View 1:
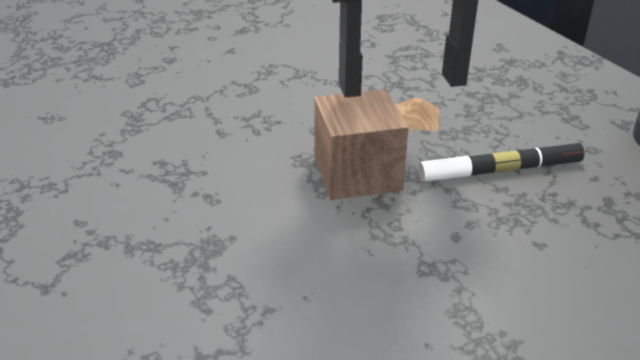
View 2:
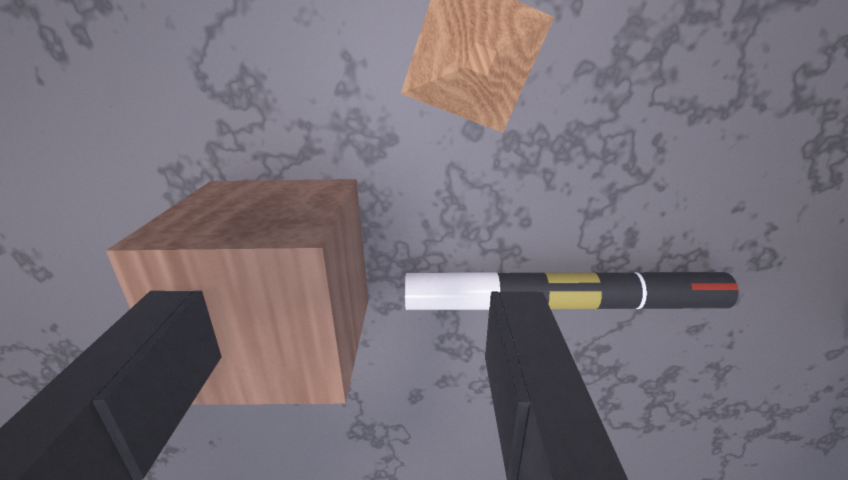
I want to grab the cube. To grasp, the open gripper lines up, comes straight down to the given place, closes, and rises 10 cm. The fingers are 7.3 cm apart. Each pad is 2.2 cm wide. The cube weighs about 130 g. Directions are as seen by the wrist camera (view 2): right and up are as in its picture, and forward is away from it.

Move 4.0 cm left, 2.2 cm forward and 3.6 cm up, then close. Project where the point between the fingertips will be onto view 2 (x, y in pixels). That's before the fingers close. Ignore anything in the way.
[238, 198]

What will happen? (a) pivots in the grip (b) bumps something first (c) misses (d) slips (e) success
e

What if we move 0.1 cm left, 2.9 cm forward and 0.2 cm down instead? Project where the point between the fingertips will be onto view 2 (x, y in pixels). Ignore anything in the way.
[362, 313]

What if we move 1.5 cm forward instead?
[358, 314]

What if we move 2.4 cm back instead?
[328, 349]

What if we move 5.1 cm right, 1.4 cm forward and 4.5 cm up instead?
[527, 164]

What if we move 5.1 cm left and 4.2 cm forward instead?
[233, 300]

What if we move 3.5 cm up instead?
[350, 194]

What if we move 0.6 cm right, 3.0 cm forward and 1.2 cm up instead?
[383, 270]
